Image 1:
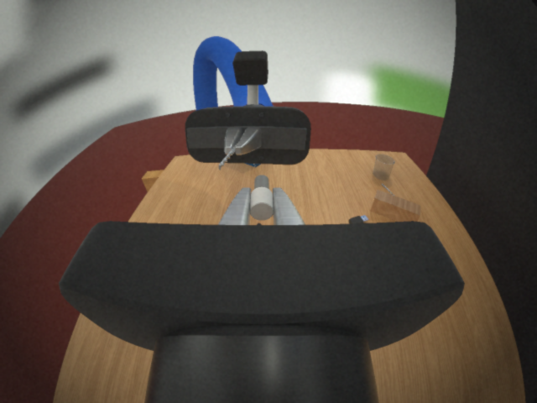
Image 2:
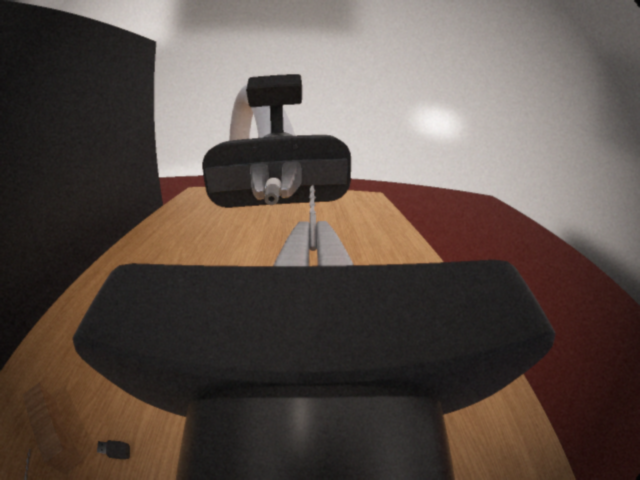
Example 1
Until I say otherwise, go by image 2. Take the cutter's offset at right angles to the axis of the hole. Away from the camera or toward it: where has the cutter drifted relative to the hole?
Toward it

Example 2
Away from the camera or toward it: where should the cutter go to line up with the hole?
Away from it

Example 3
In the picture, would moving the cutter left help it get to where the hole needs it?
Yes

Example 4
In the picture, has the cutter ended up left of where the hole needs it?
No

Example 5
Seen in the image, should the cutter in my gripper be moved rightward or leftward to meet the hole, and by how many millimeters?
Leftward, 25.2 mm

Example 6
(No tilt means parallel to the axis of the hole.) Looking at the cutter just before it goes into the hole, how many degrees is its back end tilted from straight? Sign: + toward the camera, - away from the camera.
-9°

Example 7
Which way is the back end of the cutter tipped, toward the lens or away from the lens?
Away from the lens

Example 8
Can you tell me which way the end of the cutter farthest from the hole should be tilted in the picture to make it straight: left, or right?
Right
